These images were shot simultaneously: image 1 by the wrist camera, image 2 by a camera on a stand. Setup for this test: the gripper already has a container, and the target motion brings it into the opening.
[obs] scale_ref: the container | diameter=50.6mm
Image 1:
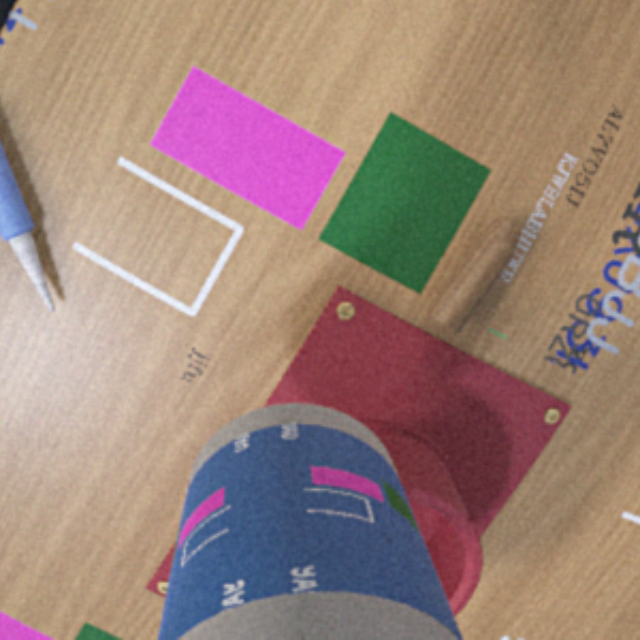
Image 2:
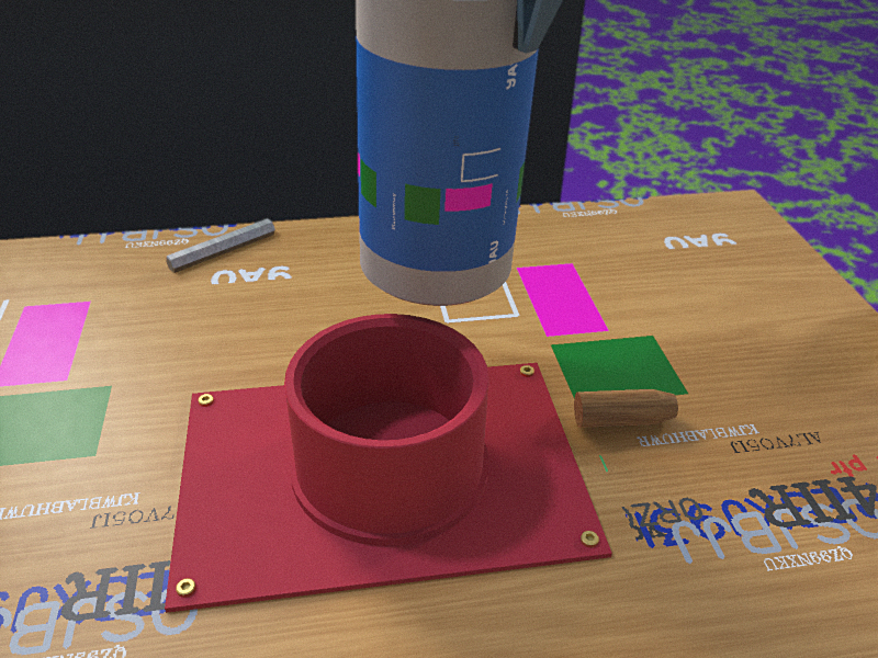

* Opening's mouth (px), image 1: (375, 577)
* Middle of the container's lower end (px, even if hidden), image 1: (293, 493)
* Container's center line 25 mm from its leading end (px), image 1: (297, 547)
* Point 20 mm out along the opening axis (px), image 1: (384, 620)
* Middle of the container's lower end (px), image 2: (435, 265)
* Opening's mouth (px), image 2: (387, 373)
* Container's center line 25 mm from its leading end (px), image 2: (439, 198)
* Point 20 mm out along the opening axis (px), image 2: (385, 321)
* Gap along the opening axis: 12.6 mm
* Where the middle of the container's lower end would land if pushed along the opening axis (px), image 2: (435, 295)
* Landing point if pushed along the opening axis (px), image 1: (291, 469)
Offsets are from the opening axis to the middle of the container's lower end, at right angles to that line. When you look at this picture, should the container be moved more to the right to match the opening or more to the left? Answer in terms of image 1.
right
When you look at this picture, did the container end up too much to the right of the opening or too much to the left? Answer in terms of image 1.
left
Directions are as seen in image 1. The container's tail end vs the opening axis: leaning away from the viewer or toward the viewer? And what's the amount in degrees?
1 deg toward
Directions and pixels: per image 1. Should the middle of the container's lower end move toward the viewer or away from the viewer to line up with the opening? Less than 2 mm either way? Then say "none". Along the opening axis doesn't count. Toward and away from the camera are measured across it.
Away
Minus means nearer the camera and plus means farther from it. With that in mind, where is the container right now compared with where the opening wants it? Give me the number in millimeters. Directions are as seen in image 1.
-39.8 mm
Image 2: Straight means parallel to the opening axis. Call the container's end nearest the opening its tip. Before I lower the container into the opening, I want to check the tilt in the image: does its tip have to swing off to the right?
Yes
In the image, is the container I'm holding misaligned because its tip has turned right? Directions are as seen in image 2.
No
